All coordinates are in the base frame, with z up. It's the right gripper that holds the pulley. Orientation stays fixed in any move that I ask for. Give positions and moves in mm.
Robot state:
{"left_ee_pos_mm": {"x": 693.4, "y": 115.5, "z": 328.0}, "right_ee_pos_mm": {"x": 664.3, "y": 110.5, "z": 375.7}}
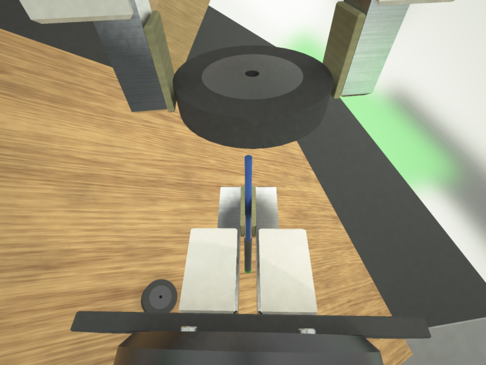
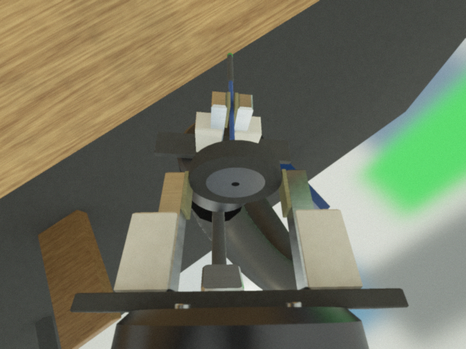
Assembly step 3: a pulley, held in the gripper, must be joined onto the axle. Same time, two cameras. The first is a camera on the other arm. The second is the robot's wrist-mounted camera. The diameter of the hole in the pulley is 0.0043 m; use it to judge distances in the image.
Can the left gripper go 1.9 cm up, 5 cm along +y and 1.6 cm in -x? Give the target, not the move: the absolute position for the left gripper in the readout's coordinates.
{"x": 677.4, "y": 165.5, "z": 347.0}
